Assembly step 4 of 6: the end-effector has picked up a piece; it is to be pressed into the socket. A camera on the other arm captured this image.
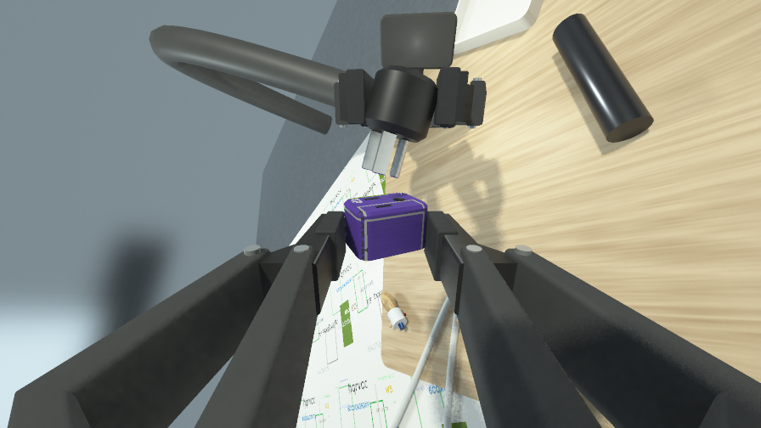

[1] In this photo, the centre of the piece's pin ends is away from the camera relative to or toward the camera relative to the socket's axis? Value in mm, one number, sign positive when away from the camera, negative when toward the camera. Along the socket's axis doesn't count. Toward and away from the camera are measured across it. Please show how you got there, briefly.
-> Tip at (382, 174), socket at (387, 200)
Gap along the axis ≈ 11.3 mm
Pushed straight in, it lands at (382, 198)
Its miss has a component of 2.8 px away from the camera
Scale that way ≈ 0.59 px/mm
Offset = 2.8 / 0.59 = 4.7 mm
So: +4.7
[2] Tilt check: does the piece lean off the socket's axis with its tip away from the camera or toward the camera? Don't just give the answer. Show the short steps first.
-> If it were straight, the piece would be seen about 79° from end-on
It's seen about 88° from end-on
Its tail end leans 88 - 79 = 9° away from the camera, so its tip points toward the camera
So: toward
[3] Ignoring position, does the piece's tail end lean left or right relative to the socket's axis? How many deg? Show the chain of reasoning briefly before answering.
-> Tip at (382, 174)
30 mm back along its center line: (401, 108)
If it were straight, that would be at (383, 104)
The difference has a component of 18.0 px right
At about 2.32 px/mm, that's 18.0 / 2.32 = 7.8 mm
Its tail end leans asin(7.8 / 30) = 15° that way, so its tip points left
So: right, 15°
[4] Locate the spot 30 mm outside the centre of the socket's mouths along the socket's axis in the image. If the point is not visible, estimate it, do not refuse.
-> (388, 132)
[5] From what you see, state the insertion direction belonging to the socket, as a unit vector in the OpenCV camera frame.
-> [-0.01, 0.94, 0.33]
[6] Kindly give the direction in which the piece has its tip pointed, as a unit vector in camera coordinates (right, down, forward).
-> [-0.27, 0.95, 0.18]
